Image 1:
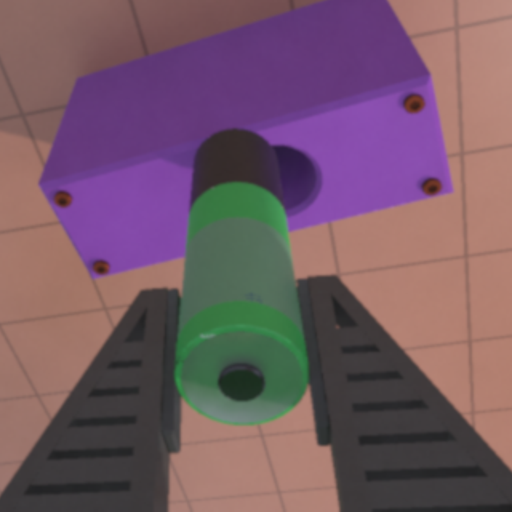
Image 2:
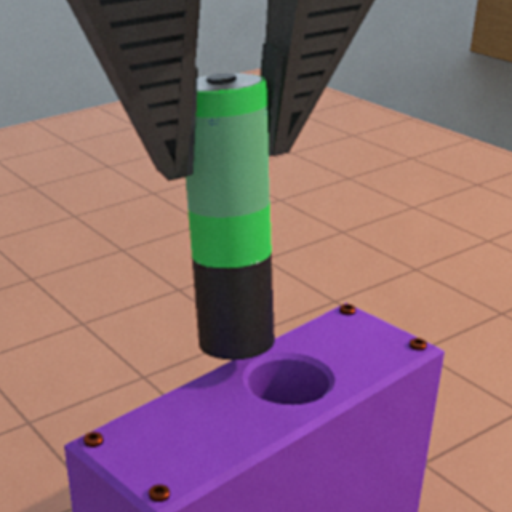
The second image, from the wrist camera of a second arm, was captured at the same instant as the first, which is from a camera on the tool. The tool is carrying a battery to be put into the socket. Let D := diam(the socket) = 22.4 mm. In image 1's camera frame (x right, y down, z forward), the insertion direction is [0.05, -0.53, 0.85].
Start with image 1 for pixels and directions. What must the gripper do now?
Swing the battery's tail end 7 degrees further from the camera, pivoting on its tip. Move the battery 9.6 mm to the right and 11.8 mm further from the camera. Then guide it straight in.
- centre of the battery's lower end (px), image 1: (235, 165)
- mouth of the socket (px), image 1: (274, 182)
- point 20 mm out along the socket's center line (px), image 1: (280, 232)
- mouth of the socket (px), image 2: (288, 377)
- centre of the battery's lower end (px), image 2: (236, 343)
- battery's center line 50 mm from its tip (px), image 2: (226, 164)
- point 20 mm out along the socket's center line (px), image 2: (291, 314)
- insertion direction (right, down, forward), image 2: [0.03, 0.83, 0.56]
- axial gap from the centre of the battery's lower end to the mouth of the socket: 7.6 mm
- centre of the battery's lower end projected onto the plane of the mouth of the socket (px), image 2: (236, 366)
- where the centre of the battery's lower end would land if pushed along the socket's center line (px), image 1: (234, 148)

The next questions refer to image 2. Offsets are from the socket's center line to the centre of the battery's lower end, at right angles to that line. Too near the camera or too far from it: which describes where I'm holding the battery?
Too far from it.

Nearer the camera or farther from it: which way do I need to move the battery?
Nearer the camera.
